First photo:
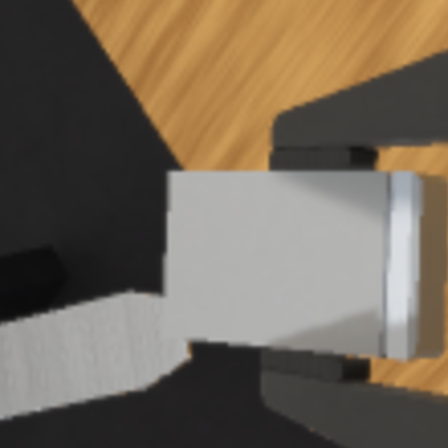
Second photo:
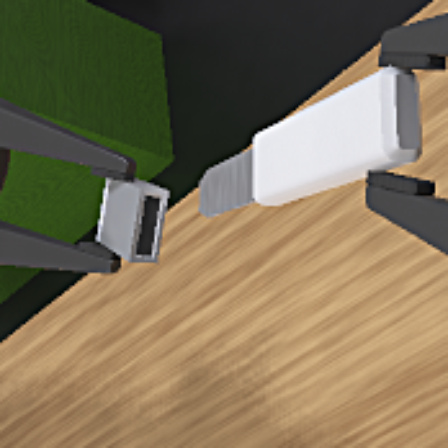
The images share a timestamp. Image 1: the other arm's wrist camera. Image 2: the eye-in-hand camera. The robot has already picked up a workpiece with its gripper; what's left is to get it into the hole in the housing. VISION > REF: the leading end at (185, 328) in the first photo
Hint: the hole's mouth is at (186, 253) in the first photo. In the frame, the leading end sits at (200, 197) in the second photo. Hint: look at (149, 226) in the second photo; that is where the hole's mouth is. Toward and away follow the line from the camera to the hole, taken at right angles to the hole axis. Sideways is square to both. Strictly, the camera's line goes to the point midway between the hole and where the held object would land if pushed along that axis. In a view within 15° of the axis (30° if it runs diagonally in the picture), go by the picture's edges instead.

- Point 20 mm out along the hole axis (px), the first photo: (69, 247)
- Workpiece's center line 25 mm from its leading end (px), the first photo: (43, 361)
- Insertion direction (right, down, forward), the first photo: [0.80, -0.01, -0.59]
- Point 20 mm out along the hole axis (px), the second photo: (173, 238)
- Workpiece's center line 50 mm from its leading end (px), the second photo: (266, 169)
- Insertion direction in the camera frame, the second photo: [-0.51, 0.02, 0.86]
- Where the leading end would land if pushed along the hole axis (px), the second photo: (190, 193)
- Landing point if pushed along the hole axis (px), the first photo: (232, 332)
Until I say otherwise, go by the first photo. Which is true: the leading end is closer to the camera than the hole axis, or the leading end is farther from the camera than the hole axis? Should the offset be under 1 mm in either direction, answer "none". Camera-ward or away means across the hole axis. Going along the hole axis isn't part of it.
Farther
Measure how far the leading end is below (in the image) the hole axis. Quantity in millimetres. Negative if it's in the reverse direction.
9.8
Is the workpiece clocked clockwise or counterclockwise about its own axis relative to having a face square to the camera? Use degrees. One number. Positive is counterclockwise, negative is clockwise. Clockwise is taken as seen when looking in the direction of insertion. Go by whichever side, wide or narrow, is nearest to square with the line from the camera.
8
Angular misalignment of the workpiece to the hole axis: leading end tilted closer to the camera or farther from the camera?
Farther
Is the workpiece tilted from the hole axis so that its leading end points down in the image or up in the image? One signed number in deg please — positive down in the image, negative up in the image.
-15
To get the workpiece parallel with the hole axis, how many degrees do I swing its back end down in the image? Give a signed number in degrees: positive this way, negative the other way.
-15
